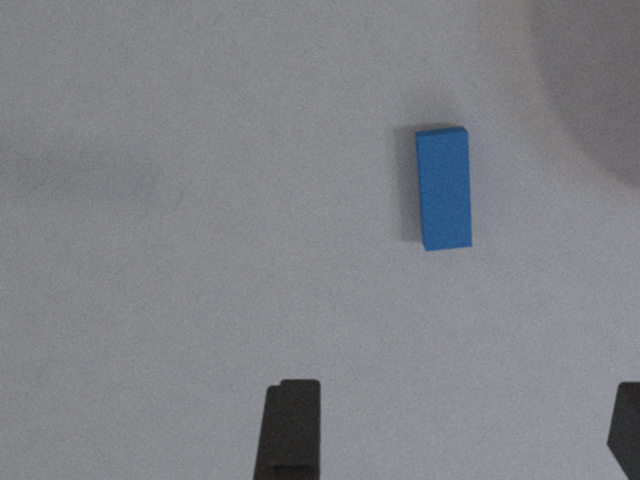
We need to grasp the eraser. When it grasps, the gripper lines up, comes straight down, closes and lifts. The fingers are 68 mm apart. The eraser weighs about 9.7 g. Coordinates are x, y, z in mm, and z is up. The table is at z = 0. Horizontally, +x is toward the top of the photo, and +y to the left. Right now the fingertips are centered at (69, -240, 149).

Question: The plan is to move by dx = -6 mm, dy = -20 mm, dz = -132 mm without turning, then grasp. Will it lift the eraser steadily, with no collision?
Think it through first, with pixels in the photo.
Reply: Open fingertips: (370, 238) and (528, 239)
Their height above the table: 17 mm
Way in: clear.
Between the pads: nothing. They close 6 mm short of it.
Answer: No

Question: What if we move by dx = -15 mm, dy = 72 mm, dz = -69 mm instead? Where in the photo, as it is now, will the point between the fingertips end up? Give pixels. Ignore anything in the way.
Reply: (213, 327)

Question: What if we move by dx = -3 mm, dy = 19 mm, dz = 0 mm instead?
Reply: (382, 423)

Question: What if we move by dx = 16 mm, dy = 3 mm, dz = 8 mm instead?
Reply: (464, 375)

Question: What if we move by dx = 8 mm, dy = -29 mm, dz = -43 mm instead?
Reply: (537, 301)
